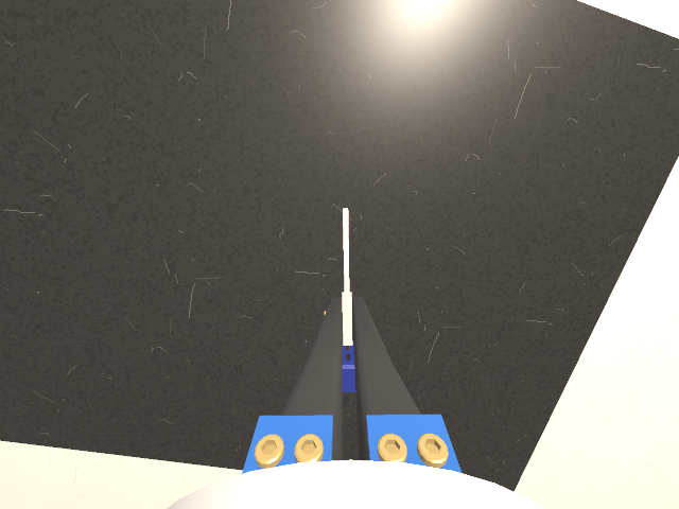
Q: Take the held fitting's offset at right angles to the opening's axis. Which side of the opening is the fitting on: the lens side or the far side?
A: the far side
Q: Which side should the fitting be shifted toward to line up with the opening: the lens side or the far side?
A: the lens side
